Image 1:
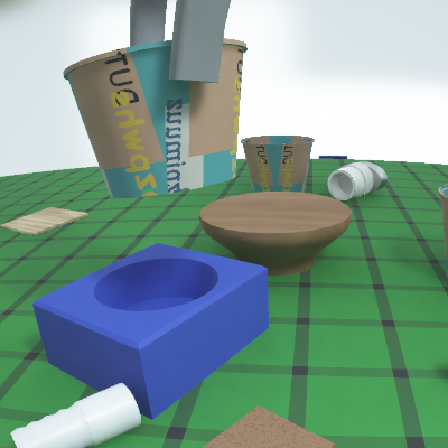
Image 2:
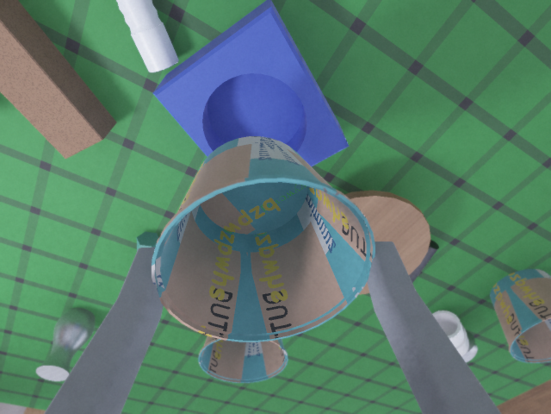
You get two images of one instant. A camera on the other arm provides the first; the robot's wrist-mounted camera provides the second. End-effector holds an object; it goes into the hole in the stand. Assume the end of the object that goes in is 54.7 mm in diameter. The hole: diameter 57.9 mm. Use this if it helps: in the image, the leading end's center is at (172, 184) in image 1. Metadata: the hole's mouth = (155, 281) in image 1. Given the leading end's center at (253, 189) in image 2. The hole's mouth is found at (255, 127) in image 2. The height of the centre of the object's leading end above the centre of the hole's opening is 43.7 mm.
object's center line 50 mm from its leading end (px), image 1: (156, 70)
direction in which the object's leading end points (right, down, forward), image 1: [0.11, 0.91, 0.40]
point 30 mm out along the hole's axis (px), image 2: (254, 152)
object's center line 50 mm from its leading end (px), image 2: (265, 263)
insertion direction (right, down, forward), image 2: [-0.03, -0.60, 0.80]
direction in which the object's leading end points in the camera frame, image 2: [-0.14, -0.57, 0.81]
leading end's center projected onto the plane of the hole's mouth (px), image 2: (254, 147)
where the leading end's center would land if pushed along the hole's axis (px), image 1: (181, 276)
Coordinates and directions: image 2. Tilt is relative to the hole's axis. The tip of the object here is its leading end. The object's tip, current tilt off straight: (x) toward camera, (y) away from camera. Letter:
y
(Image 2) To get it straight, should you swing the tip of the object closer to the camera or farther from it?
closer
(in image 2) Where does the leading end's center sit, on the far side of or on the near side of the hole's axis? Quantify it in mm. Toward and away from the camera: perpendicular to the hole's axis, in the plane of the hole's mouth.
far side, 12.5 mm
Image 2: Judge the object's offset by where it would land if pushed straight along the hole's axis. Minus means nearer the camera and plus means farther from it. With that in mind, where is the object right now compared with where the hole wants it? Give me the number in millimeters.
+12.5 mm
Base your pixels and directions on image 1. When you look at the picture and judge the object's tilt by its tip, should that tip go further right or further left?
The tip should go further left.
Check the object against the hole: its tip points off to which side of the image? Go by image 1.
Right
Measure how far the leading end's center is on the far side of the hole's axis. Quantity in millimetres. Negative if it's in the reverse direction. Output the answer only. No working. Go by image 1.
2.0
